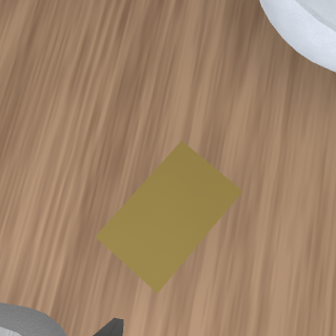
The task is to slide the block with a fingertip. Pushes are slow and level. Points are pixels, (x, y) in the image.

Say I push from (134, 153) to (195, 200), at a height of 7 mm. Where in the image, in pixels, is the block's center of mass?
(168, 215)

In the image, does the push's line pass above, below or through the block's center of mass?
Above it

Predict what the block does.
It slides, and turns clockwise by about 35° (seen from above).
